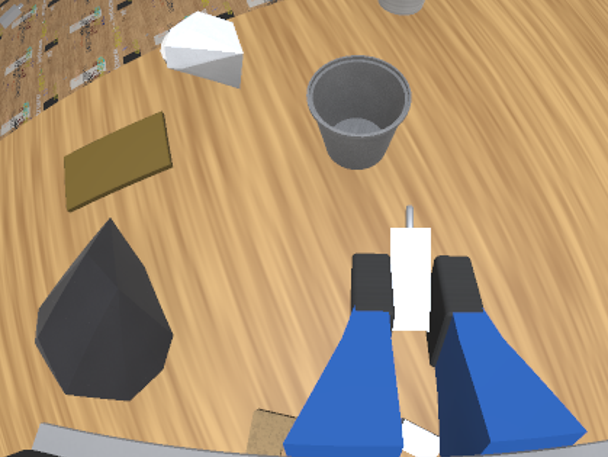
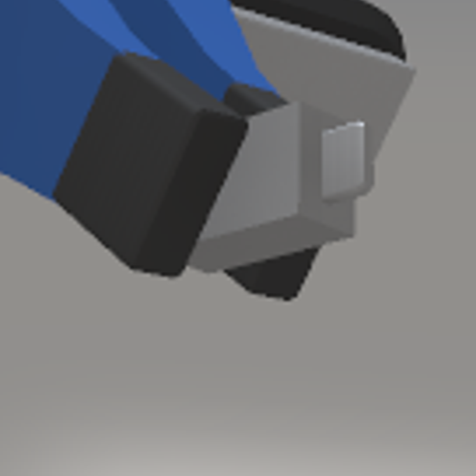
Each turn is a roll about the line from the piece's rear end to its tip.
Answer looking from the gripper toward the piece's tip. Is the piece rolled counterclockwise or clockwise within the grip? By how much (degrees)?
Counterclockwise, 7.1°
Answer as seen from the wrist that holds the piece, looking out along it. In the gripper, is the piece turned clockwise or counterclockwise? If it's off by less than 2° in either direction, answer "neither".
Counterclockwise
